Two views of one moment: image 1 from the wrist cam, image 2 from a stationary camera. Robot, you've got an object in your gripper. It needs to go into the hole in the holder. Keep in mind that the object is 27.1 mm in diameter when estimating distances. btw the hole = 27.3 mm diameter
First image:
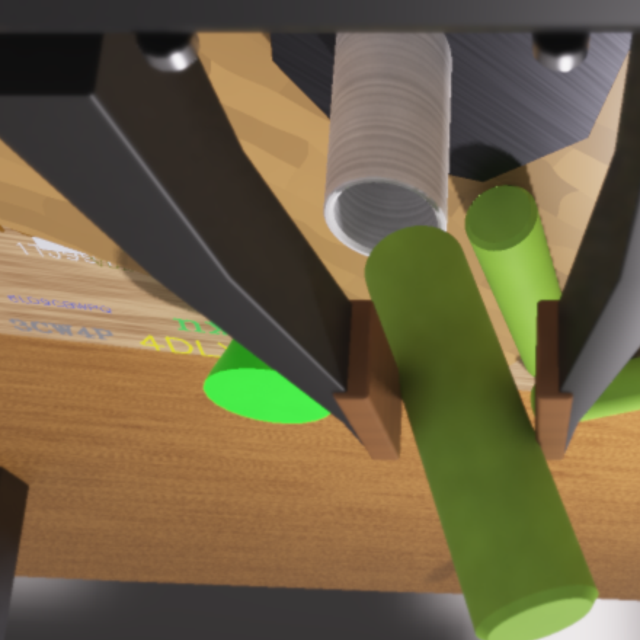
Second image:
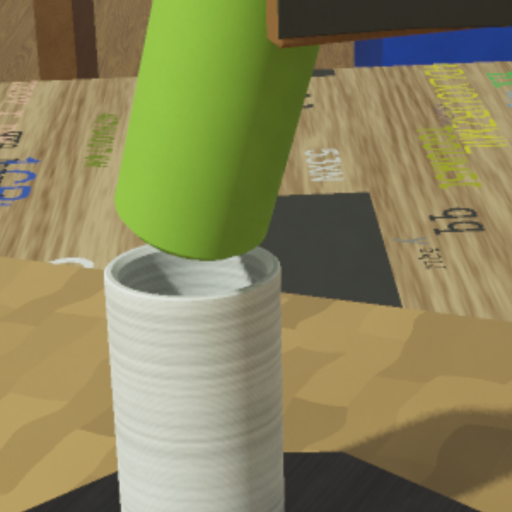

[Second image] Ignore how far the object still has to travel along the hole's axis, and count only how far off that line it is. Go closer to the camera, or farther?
Farther.
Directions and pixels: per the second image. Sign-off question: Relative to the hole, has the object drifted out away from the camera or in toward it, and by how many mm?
In toward the camera, 8 mm
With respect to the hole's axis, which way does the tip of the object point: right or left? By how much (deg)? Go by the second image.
Left, 14°
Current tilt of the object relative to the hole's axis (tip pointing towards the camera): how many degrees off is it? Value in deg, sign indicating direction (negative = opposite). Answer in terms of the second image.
-16
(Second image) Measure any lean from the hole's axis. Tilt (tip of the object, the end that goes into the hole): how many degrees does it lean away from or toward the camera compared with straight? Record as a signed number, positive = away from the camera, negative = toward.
16°
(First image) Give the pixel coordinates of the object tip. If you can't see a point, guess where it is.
(413, 264)
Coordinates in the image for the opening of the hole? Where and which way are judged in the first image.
(386, 223)
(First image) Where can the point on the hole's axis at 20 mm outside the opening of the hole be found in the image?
(382, 290)
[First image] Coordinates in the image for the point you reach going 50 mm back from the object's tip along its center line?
(466, 414)
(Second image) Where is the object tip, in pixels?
(189, 220)
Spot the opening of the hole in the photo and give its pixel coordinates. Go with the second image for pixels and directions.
(191, 266)
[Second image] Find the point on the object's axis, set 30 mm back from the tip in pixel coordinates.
(226, 65)
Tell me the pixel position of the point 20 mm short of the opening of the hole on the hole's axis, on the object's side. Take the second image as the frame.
(187, 158)
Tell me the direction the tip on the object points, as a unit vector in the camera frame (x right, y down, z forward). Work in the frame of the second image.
[-0.19, 0.70, 0.69]
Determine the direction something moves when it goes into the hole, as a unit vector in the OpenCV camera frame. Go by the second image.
[0.05, 0.88, 0.47]
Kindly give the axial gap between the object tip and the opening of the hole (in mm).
11 mm
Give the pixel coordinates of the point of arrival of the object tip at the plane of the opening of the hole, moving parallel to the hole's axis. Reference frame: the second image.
(192, 281)
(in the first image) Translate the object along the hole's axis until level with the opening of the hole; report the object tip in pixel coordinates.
(415, 227)
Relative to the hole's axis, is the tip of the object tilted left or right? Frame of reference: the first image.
Left
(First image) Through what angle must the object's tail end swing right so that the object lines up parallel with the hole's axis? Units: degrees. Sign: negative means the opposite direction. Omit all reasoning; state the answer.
-16
